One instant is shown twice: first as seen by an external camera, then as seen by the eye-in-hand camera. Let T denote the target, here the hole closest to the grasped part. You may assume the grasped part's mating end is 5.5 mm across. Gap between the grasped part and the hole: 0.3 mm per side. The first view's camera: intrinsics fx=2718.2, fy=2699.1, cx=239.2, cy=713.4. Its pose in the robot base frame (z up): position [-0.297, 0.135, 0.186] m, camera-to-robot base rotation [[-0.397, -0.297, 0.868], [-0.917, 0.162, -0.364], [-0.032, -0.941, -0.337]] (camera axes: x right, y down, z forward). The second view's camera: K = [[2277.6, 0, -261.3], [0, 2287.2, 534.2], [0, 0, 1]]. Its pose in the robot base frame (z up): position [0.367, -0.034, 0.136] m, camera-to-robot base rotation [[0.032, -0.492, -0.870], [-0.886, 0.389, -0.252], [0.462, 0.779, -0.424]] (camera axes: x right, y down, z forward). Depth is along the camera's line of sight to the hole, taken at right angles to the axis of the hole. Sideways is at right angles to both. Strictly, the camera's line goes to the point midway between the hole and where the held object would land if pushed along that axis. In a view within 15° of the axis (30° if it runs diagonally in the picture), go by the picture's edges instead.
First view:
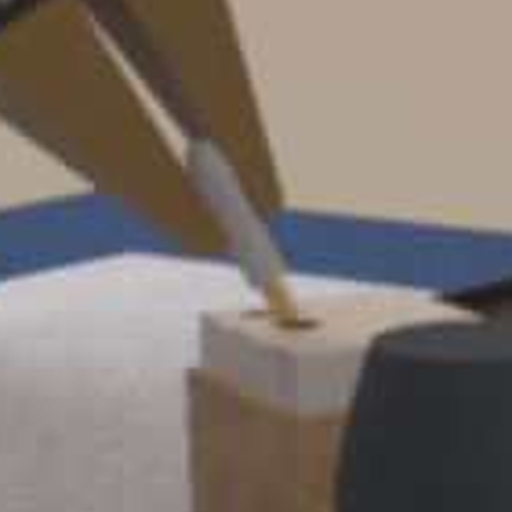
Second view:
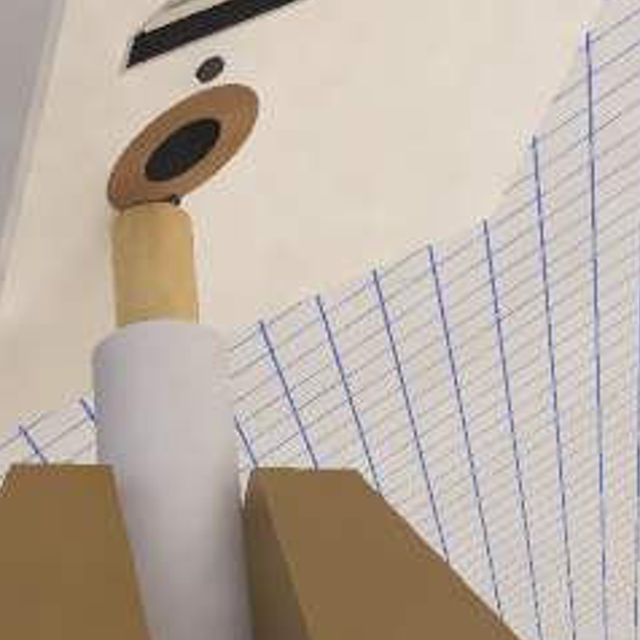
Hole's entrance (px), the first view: [297, 323]
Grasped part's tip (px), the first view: [289, 318]
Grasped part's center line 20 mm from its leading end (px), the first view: [249, 244]
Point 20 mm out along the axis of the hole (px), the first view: [295, 234]
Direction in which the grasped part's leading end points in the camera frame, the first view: [0.45, 0.73, 0.51]
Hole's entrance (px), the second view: [182, 149]
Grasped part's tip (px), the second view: [150, 216]
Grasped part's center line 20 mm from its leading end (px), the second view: [168, 475]
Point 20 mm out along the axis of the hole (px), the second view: [353, 372]
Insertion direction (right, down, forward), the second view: [-0.46, -0.78, 0.42]
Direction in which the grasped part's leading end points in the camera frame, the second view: [0.02, -0.89, 0.45]
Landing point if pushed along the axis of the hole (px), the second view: [134, 195]
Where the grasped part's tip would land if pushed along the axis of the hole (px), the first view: [290, 327]
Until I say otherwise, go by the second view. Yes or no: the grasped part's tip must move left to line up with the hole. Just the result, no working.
No
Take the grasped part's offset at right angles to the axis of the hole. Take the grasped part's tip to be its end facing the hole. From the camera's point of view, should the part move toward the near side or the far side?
Toward the near side.
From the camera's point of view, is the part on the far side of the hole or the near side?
The far side
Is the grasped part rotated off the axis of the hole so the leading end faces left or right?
Right
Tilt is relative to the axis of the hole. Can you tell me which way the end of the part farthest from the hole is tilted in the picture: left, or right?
Left
